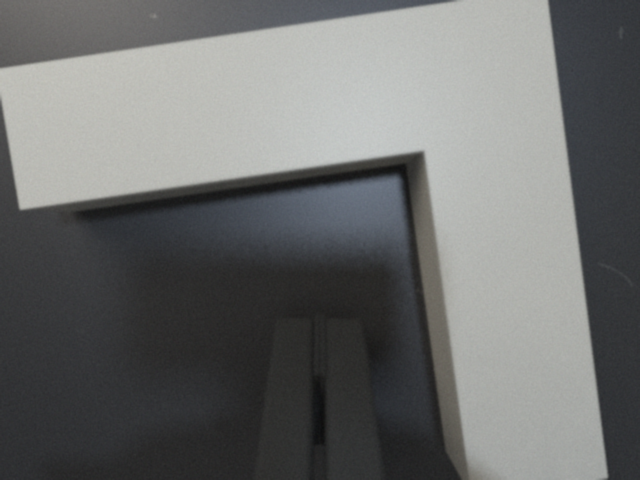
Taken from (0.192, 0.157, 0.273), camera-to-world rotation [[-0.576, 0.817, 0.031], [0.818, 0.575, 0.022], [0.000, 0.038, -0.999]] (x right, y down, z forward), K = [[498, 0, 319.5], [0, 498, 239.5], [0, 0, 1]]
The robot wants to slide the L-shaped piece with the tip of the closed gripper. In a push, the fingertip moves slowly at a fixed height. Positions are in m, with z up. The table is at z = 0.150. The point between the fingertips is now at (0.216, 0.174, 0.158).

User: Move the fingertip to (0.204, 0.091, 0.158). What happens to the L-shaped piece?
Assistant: It slides, and turns clockwise by about 20° (seen from above).

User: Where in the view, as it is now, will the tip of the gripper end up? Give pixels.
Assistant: (55, 99)

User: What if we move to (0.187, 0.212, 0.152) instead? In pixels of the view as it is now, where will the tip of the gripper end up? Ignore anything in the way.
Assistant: (514, 334)
